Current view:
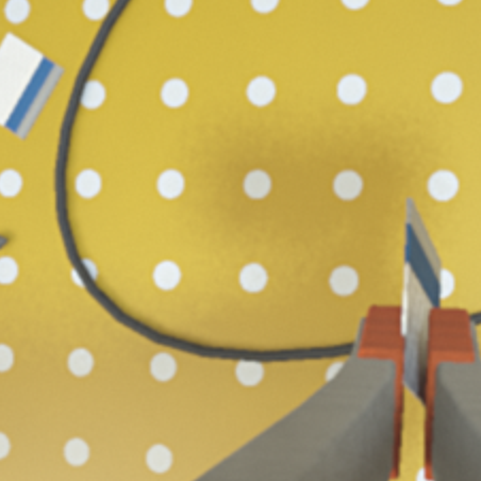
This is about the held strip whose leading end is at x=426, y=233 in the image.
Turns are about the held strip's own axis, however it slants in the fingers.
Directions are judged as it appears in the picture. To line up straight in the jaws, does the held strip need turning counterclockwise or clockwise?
clockwise
